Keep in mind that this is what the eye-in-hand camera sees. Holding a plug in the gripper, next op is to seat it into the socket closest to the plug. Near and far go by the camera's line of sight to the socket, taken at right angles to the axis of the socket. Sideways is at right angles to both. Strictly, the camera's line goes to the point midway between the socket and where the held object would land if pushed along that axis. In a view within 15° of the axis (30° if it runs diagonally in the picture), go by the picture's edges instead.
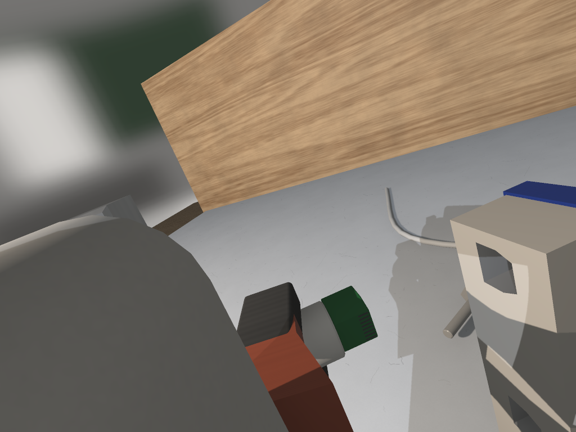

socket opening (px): (496, 270)
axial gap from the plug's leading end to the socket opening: 41.2 mm
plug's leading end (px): (365, 312)
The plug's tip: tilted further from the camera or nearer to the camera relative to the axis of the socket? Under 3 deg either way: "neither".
neither
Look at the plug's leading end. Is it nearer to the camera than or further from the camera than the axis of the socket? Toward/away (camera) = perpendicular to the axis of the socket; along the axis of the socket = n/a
further
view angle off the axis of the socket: 59 deg
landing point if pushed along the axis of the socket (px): (473, 263)
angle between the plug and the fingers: 80 deg
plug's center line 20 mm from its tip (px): (310, 337)
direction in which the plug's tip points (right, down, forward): [0.92, -0.39, 0.07]
